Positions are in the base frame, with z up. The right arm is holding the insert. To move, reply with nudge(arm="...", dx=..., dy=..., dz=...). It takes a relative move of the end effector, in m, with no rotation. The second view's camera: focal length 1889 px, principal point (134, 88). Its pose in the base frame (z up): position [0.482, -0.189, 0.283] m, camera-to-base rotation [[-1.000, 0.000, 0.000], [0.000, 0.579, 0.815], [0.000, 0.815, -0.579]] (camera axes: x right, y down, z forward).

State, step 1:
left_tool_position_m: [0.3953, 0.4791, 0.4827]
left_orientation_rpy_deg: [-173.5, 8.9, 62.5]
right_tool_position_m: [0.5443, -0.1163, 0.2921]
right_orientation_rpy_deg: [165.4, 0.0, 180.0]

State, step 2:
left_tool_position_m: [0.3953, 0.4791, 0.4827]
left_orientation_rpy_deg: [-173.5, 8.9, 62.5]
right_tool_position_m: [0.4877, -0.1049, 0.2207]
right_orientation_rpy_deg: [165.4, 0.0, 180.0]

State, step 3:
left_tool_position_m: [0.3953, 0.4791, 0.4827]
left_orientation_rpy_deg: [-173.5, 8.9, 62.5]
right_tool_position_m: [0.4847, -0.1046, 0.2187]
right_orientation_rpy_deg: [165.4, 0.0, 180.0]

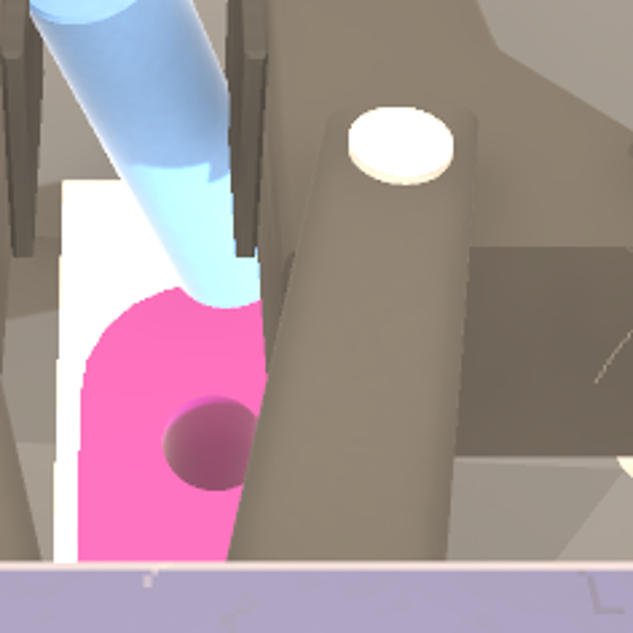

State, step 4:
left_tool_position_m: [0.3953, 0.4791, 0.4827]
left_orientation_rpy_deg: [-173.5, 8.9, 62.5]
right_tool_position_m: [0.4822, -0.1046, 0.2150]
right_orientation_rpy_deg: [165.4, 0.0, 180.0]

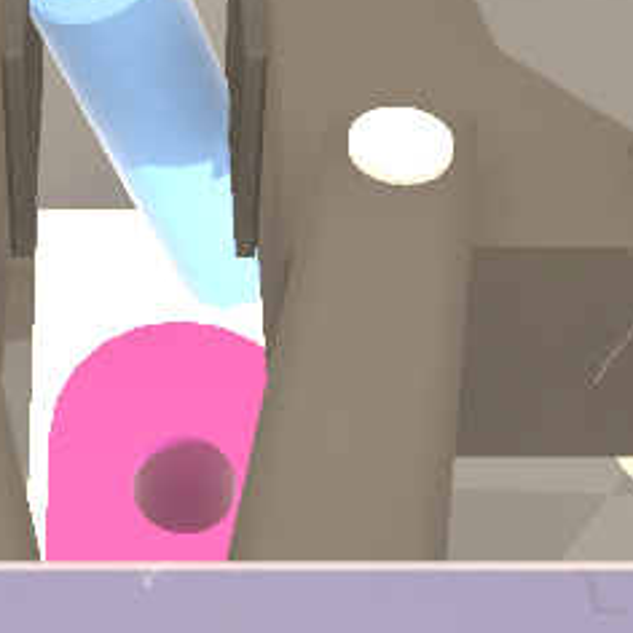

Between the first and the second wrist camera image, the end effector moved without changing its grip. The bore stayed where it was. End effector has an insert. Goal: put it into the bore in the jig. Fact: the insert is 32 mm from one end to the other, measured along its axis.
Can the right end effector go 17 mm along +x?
nudge(arm="right", dx=0.0170, dy=0.0000, dz=0.0000)
